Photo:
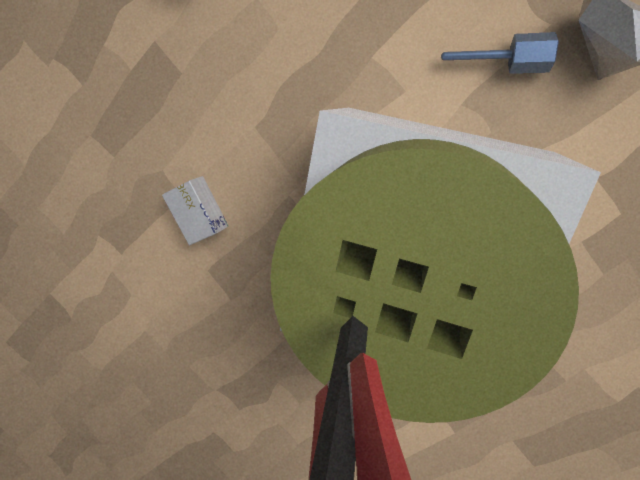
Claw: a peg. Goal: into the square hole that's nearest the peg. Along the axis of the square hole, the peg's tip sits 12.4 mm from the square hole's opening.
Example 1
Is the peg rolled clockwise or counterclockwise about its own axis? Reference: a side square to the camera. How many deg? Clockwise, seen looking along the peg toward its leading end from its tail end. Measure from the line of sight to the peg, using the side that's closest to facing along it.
clockwise, 32°
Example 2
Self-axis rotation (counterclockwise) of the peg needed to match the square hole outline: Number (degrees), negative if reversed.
27
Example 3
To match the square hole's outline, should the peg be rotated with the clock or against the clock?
against
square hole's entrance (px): [344, 307]
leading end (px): [354, 326]
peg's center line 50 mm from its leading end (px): [339, 426]
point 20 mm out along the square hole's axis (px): [333, 332]
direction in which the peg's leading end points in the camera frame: [0.16, -0.34, 0.93]
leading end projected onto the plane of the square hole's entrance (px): [359, 311]
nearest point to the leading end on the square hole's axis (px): [338, 322]
